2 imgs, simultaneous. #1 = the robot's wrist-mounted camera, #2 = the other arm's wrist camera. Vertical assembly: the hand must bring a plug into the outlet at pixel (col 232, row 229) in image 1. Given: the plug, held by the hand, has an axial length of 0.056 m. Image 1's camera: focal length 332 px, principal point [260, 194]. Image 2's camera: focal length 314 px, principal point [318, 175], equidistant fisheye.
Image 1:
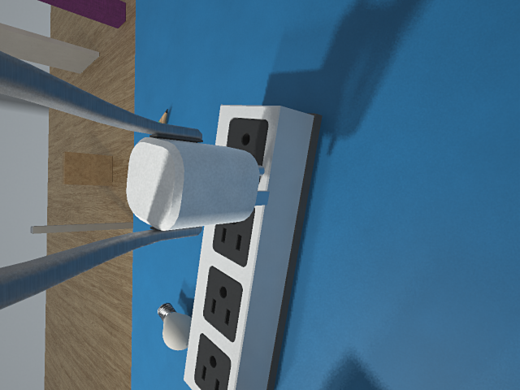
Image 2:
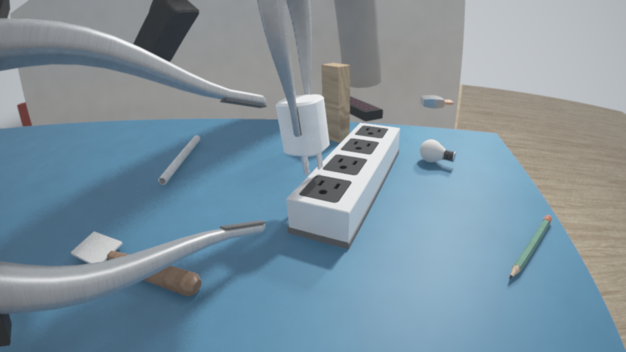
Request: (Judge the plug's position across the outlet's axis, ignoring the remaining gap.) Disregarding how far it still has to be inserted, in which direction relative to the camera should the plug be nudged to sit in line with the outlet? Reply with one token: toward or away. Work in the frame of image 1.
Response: away
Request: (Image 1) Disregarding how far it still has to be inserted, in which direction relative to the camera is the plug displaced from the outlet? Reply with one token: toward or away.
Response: toward
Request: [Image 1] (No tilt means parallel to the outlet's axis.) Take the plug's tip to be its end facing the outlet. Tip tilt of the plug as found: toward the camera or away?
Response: As found, the tip is tilted 6° away from the camera.
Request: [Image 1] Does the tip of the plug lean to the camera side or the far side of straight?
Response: It leans to the far side, by 6°.
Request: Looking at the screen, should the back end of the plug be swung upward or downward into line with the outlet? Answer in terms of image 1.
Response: upward
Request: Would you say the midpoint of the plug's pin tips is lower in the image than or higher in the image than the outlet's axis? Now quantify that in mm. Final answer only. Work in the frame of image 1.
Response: higher, 22 mm
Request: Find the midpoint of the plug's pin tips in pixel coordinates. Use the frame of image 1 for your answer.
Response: [259, 183]
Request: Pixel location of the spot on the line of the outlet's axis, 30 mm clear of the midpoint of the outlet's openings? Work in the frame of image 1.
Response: [180, 232]
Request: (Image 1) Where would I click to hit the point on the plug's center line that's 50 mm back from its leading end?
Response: [164, 182]
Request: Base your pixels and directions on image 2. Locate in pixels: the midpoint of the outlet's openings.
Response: [345, 164]
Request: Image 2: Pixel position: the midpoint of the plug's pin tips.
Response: [310, 170]
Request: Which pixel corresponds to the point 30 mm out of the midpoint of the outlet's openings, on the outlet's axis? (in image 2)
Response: [345, 129]
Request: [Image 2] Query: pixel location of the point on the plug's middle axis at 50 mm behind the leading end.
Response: [300, 106]
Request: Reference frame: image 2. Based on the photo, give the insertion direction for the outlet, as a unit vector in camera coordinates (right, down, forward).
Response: [0.03, 0.88, 0.48]
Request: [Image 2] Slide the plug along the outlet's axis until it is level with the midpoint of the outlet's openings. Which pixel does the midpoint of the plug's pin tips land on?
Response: [310, 175]
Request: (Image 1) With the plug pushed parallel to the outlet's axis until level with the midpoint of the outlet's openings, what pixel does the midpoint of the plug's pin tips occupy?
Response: [265, 183]
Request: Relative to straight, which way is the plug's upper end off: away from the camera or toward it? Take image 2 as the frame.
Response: Its upper end is off away from the camera.
